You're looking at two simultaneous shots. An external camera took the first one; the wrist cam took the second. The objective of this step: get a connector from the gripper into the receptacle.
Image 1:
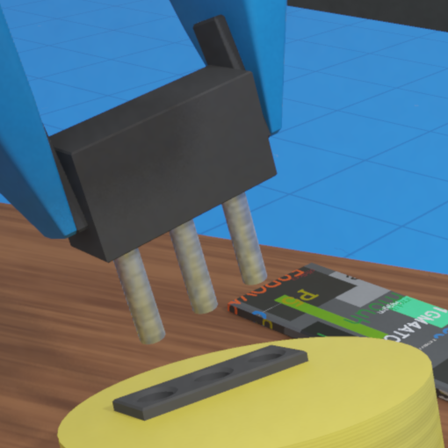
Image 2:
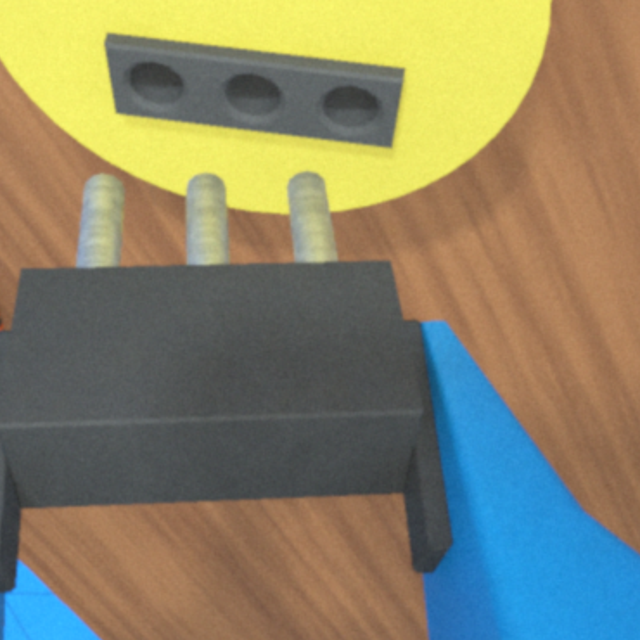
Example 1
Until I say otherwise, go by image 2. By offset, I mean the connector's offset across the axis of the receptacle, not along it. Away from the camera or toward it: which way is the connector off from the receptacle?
away

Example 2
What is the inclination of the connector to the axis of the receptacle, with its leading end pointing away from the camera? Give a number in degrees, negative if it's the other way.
13

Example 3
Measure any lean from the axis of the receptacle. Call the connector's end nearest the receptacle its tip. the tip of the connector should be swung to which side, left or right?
right

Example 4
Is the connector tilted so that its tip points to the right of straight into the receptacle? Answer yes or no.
no
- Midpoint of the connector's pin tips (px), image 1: (205, 307)
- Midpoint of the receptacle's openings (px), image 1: (211, 374)
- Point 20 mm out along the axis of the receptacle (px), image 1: (190, 268)
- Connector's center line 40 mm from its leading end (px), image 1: (145, 106)
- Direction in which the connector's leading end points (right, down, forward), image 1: [0.23, 0.86, 0.45]
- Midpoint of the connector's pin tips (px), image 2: (206, 188)
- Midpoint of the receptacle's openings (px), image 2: (252, 99)
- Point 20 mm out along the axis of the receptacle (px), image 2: (223, 226)
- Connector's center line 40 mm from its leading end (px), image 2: (213, 462)
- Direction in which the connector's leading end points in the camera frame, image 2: [-0.07, -0.73, 0.68]
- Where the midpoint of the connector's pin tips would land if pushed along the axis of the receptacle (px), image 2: (223, 119)
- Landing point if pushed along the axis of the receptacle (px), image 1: (216, 365)

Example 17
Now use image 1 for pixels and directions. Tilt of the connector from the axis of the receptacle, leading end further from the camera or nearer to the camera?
Further

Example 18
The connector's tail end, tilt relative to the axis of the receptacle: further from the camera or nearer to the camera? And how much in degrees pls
Nearer, 15°
